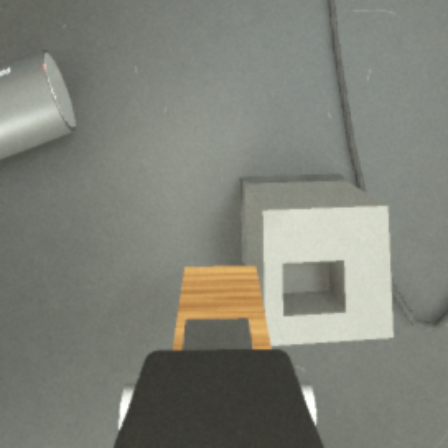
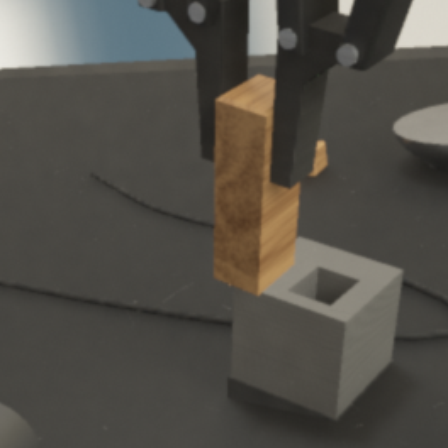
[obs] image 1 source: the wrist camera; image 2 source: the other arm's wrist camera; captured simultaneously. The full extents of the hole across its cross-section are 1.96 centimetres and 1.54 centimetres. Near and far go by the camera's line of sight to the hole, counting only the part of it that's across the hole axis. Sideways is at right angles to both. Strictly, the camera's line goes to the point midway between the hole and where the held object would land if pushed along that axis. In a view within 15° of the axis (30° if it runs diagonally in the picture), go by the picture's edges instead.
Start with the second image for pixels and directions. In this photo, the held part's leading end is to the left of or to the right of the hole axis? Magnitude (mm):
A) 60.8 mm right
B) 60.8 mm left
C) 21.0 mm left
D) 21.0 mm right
C
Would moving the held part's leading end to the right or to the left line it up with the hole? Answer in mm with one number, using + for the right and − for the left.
21.0
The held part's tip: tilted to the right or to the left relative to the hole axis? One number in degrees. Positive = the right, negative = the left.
0
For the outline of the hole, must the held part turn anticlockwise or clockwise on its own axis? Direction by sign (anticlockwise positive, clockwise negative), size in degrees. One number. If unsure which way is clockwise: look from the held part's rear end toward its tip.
0
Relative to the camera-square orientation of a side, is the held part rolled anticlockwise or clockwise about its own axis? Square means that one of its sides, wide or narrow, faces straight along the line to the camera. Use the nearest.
clockwise
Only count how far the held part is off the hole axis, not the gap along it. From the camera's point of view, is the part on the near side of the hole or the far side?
The near side.
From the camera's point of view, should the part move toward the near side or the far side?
Toward the far side.
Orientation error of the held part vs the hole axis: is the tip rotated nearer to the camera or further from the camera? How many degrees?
6° further
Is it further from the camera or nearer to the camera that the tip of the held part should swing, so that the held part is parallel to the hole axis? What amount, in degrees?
6° nearer
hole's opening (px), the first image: (314, 288)
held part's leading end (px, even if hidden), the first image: (220, 292)
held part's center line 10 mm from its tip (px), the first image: (220, 314)
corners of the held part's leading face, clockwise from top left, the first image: (188, 268), (252, 267), (252, 316), (188, 317)
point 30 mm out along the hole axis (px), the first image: (352, 345)
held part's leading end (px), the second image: (254, 273)
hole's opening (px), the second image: (324, 285)
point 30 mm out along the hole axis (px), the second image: (331, 198)
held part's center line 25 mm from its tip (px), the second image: (257, 197)
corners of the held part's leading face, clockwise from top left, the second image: (218, 279), (251, 252), (289, 267), (256, 295)
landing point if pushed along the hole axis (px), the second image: (252, 319)
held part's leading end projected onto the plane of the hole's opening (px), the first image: (215, 268)
